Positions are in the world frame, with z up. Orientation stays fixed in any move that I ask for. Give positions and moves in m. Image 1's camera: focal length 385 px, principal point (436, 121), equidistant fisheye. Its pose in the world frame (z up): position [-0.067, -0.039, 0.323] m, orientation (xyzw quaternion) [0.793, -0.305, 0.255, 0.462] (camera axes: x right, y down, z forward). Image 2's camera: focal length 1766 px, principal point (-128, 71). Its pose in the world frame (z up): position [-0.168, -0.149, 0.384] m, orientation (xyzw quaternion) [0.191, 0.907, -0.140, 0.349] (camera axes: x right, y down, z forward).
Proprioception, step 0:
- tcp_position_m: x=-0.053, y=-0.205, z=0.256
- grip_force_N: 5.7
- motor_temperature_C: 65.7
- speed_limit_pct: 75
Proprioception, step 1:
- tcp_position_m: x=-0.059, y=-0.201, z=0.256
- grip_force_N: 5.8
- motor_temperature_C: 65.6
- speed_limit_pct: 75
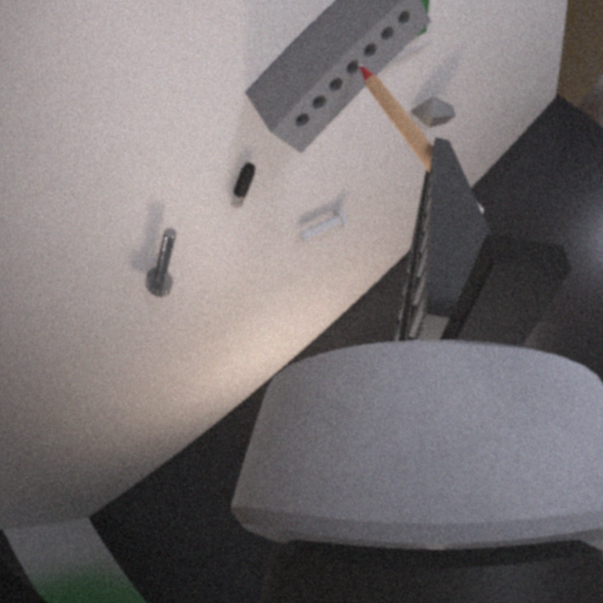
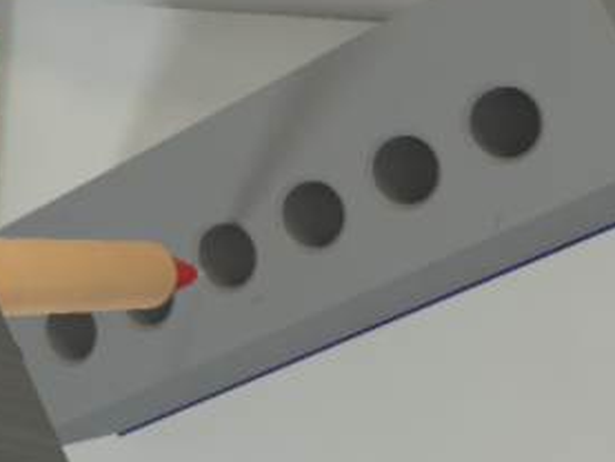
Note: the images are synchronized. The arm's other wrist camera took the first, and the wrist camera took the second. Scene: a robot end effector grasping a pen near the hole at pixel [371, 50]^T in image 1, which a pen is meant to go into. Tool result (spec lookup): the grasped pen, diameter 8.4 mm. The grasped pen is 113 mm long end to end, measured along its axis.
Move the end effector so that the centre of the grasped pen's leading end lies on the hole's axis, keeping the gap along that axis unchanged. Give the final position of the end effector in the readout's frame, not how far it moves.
x=-0.048, y=-0.202, z=0.256
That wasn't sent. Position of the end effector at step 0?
x=-0.053, y=-0.205, z=0.256
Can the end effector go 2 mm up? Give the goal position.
x=-0.059, y=-0.201, z=0.258
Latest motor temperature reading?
65.6 C
